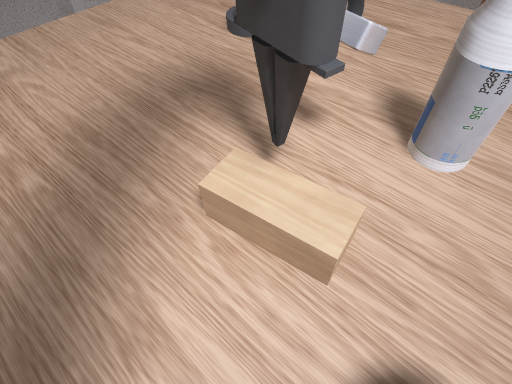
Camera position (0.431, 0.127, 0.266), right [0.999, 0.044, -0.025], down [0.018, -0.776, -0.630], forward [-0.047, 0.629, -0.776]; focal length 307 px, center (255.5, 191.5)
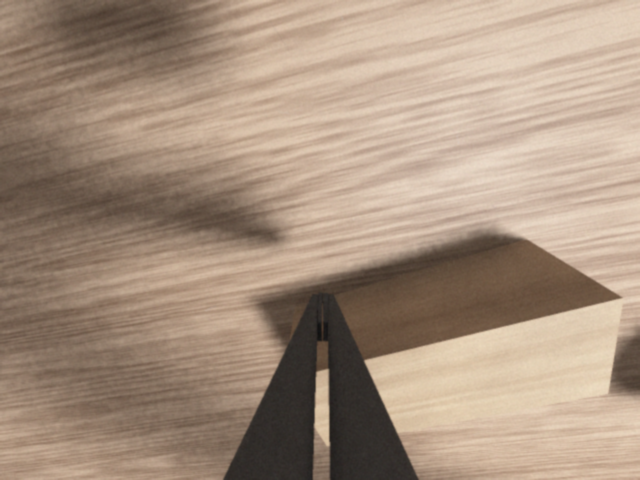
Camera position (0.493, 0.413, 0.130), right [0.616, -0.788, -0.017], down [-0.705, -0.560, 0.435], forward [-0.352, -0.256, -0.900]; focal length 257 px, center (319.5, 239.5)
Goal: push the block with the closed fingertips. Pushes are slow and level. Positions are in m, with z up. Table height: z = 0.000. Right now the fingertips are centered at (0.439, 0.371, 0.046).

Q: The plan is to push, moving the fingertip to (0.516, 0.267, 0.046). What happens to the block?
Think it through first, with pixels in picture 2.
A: The push goes from (323, 301) to (639, 312).
In picture 2, it goes mostly right.
The center of mass is at (426, 343). Projected to the push's height, it's at (441, 376).
The push's line passes above the center of mass.
Pushing right, above the center of mass, turns it clockwise.
Answer: It slides, and turns clockwise by about 10° (seen from above).

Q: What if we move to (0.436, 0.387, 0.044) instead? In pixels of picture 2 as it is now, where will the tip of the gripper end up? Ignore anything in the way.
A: (287, 282)

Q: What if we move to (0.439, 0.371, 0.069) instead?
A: (322, 346)

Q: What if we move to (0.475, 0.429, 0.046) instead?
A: (246, 133)
